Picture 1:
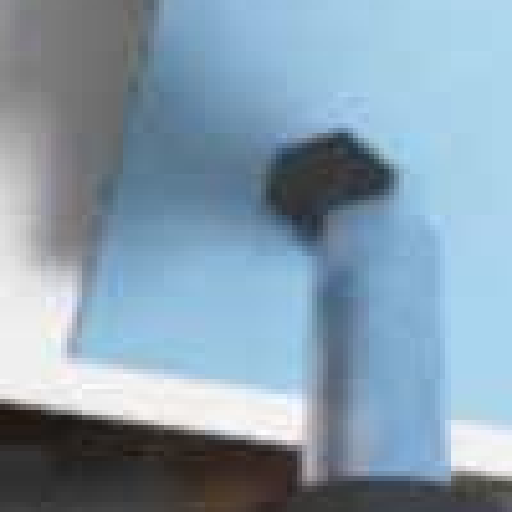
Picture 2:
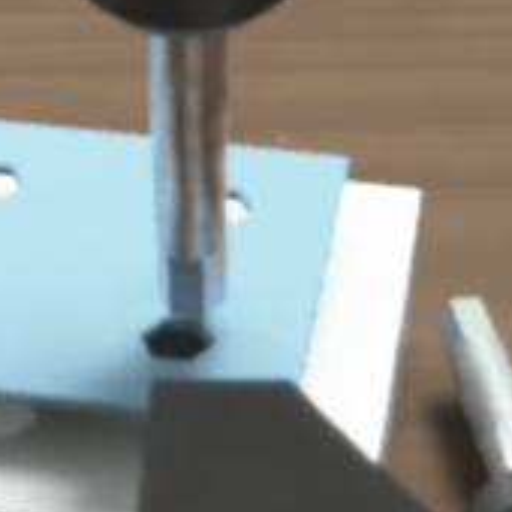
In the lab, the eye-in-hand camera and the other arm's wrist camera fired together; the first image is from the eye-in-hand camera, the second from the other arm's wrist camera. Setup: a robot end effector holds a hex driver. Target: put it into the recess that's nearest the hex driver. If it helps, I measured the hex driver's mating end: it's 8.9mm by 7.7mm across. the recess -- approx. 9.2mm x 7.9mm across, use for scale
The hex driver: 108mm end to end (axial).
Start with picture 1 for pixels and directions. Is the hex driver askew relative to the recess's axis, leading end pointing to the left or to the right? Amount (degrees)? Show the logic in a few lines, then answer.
Leading end at [375, 248]
30 mm back along its center line: [376, 493]
If it were straight, that would be at [434, 505]
The difference has a component of 53.7 px to the left
At about 16.98 px/mm, that's 53.7 / 16.98 = 3.2 mm
Its rear end leans asin(3.2 / 30) = 6° that way, so its leading end points to the right
So: 6° right
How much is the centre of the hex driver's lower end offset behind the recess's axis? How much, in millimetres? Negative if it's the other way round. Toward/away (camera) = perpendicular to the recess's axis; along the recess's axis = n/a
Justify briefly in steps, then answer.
Picture 1: leading end at [375, 248], recess at [328, 192]
Picture 2: leading end at [192, 298], recess at [176, 338]
Let g be the gap along the axis, d the offset away from picture 1's camera, and s the offset to the right in picture 1
s ≈ 2.3 mm
In picture 1 it looks 4.3 mm out along the axis: 0.5 g + 0.86 d - 0.01 s = 4.3
In picture 2 it looks 5.0 mm out along the axis: 0.81 g + 0.15 d + 0.57 s = 5.0
Solving: g = 4.1 mm, d = 2.7 mm
So: 2.7
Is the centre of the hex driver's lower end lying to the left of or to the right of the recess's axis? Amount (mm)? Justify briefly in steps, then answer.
Leading end at [375, 248], recess at [328, 192]
Gap along the axis ≈ 4.1 mm
Pushed straight in, it lands at [368, 217]
Its miss has a component of 34.1 px to the right
Scale that way ≈ 14.9 px/mm
Offset = 34.1 / 14.9 = 2.3 mm
So: 2.3 mm right
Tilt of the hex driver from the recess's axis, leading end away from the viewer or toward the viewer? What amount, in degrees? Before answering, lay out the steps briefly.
Leading end at [375, 248]
30 mm back along its center line: [376, 493]
If it were straight, that would be at [434, 505]
The difference has a component of 22.0 px toward the viewer
At about 13.83 px/mm, that's 22.0 / 13.83 = 1.6 mm
Its rear end leans asin(1.6 / 30) = 3° that way, so its leading end points away from the viewer
So: 3° away
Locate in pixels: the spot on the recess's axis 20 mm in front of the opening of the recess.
[361, 351]
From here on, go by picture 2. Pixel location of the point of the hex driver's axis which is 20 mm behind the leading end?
[190, 169]
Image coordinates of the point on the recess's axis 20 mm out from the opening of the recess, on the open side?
[177, 200]
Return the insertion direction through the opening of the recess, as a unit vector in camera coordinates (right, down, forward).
[-0.02, 0.73, 0.68]
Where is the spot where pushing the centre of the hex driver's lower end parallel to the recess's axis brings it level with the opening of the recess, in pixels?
[191, 324]
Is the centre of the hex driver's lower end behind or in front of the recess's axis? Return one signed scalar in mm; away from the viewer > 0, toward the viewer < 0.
2.9
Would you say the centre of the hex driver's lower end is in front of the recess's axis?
no
